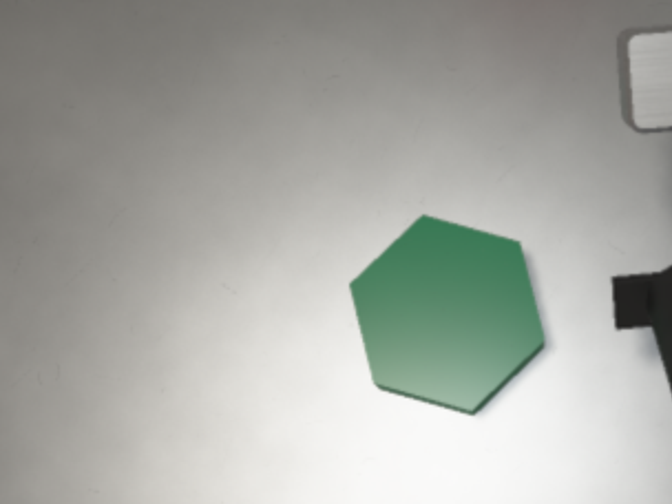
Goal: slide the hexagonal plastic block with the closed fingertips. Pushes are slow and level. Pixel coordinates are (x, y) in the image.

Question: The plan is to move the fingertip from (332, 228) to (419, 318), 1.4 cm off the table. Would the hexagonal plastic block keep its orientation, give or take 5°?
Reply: No.
